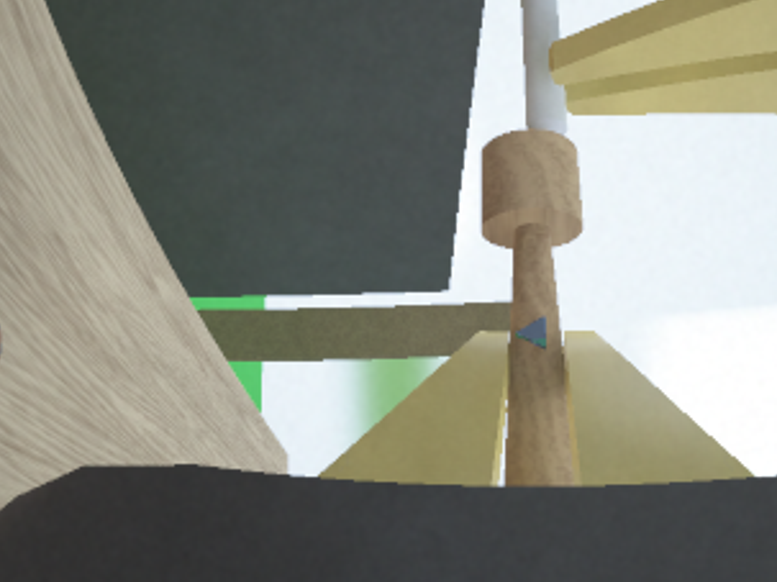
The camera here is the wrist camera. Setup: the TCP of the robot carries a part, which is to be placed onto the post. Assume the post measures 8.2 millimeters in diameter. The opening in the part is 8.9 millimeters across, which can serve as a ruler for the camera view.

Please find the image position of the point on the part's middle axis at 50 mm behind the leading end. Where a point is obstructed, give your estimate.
[538, 413]

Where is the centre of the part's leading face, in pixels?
[529, 154]

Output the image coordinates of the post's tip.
[547, 137]

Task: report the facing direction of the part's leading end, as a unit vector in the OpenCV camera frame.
[-0.01, -0.90, 0.44]

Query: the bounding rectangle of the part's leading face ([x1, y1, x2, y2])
[480, 127, 577, 177]

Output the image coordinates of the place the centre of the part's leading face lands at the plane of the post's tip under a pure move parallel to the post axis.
[528, 137]

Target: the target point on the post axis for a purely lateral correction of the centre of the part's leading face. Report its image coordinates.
[548, 153]
